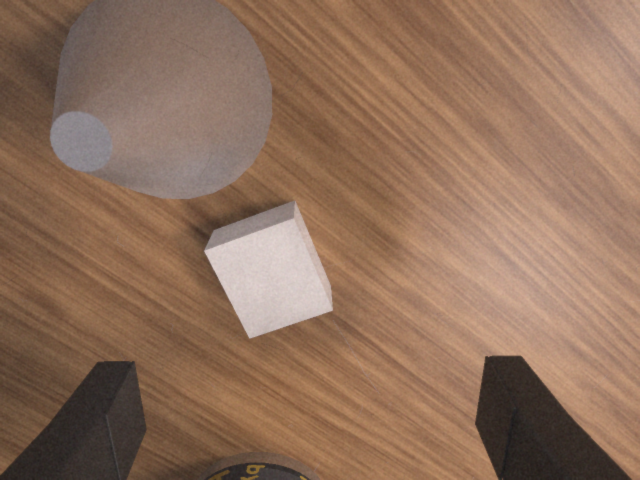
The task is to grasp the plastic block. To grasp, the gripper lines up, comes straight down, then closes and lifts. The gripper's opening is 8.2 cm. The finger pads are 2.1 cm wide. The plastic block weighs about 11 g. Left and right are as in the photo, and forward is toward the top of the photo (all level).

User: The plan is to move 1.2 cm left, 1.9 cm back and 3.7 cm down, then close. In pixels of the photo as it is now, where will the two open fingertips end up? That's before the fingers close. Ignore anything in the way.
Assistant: [146, 364] and [398, 360]

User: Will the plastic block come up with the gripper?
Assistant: No
